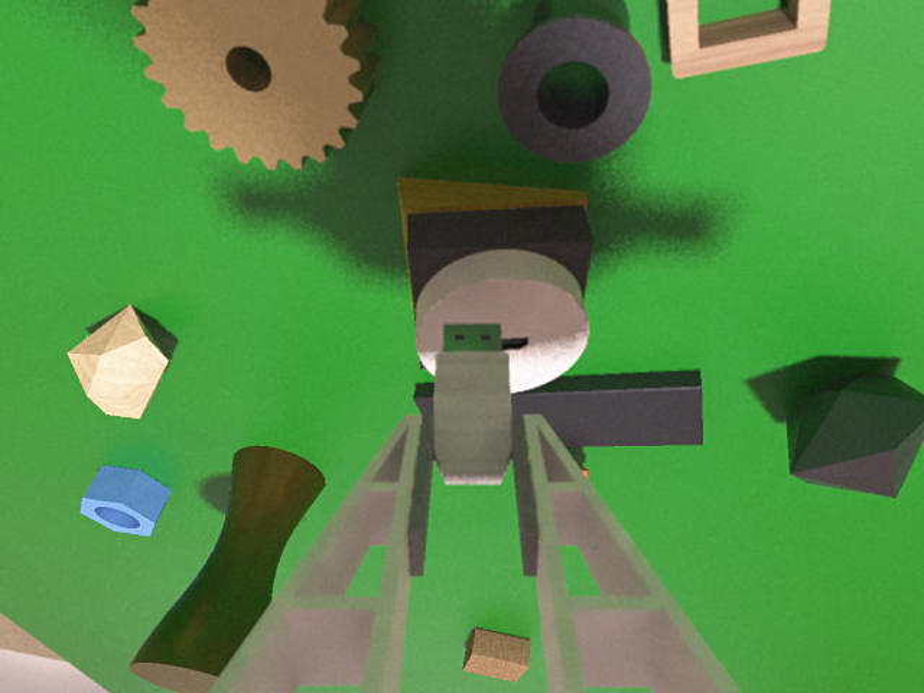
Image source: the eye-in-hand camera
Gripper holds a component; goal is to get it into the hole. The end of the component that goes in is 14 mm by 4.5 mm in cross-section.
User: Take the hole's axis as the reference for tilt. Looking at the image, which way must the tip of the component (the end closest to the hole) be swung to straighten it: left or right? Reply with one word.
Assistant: left

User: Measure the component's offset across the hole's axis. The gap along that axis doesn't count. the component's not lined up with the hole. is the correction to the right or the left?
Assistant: to the right

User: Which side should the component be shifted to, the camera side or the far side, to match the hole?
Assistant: The far side, 16.2 mm.

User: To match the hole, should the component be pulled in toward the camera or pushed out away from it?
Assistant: Pushed out

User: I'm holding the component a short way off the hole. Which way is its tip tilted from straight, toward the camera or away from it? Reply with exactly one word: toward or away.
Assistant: toward

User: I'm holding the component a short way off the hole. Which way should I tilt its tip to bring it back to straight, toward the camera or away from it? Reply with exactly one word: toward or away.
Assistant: away
